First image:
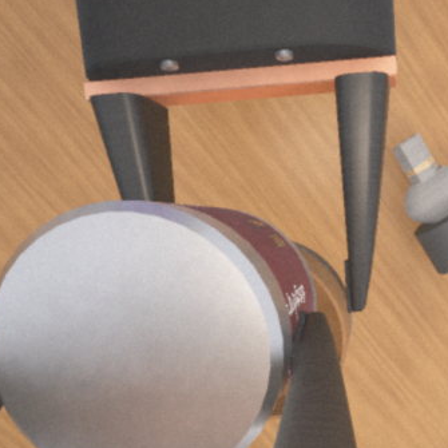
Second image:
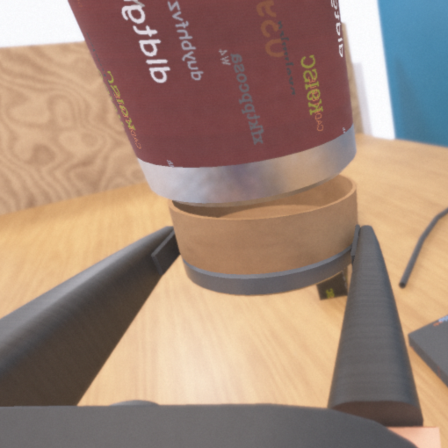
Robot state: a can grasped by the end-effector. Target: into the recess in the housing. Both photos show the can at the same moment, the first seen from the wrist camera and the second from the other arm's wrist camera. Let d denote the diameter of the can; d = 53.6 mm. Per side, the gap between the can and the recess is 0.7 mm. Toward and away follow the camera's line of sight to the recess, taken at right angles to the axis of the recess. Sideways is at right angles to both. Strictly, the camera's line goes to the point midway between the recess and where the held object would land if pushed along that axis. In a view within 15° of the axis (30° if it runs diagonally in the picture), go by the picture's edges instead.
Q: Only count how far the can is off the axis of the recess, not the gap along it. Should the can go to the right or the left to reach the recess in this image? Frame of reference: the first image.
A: The right
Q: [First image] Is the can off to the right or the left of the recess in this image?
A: The left
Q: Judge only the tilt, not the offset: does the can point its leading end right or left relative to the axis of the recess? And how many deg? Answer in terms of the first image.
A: Left, 3°
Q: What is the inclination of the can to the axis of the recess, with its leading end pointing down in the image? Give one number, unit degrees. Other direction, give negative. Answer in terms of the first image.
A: 9
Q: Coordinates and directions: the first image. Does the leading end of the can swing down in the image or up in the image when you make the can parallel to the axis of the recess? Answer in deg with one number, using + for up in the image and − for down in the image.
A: 9
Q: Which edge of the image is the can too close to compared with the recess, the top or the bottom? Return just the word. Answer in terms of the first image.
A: top
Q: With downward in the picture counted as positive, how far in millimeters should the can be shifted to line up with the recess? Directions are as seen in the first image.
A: +15.5 mm
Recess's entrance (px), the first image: [256, 339]
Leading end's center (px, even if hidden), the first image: [225, 302]
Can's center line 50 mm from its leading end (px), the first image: [164, 335]
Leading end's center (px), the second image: [260, 165]
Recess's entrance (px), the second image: [268, 188]
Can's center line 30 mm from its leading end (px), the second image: [229, 44]
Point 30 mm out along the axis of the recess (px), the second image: [254, 90]
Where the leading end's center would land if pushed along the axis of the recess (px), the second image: [266, 203]
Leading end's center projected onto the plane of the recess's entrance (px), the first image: [235, 291]
